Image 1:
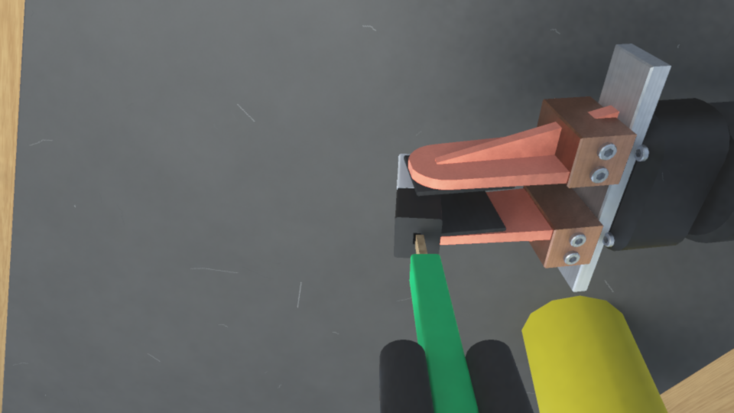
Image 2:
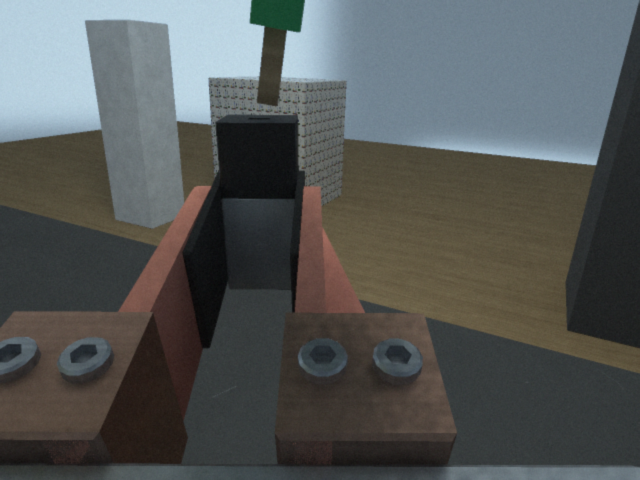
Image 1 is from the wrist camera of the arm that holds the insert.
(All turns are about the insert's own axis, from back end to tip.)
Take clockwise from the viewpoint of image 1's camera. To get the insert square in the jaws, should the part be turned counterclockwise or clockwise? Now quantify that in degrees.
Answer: 0 deg
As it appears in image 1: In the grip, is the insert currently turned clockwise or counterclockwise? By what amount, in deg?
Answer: 0 deg
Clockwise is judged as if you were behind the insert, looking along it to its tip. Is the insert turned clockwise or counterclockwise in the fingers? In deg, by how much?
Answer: 0 deg
